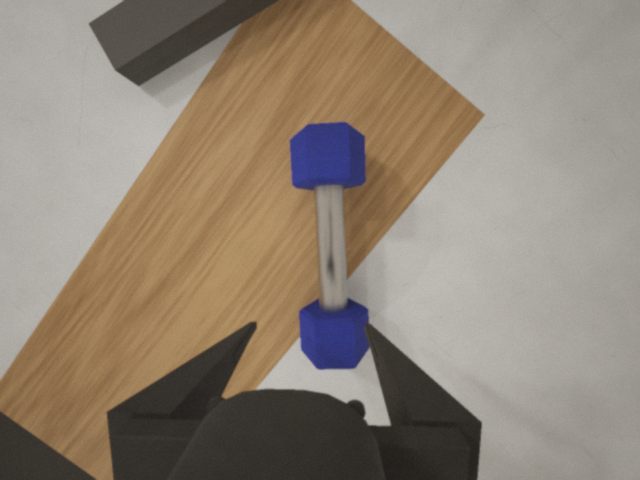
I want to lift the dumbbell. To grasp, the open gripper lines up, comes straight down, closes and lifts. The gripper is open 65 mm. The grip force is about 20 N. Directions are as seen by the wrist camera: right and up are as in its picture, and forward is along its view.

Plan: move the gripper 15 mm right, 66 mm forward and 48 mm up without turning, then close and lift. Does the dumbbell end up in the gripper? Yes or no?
Yes

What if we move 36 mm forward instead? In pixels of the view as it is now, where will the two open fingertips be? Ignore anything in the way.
(269, 307) and (355, 308)

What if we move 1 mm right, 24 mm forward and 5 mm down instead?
(267, 319) and (359, 321)

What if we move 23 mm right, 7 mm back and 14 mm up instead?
(293, 304) and (407, 305)

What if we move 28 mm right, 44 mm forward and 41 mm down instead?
(307, 356) and (389, 358)
